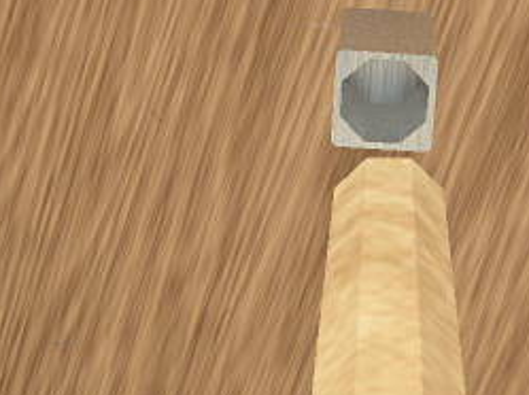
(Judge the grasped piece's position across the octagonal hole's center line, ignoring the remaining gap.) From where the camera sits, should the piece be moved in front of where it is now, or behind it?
behind

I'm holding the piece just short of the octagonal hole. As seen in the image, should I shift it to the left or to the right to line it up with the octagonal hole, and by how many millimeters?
To the left, 1 mm

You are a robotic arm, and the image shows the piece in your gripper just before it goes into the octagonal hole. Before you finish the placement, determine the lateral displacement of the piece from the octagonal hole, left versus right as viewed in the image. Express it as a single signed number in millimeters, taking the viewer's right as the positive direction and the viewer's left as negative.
+1 mm

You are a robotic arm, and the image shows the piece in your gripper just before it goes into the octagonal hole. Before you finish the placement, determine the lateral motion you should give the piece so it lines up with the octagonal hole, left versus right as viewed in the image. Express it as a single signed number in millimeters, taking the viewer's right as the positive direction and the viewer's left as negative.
-1 mm
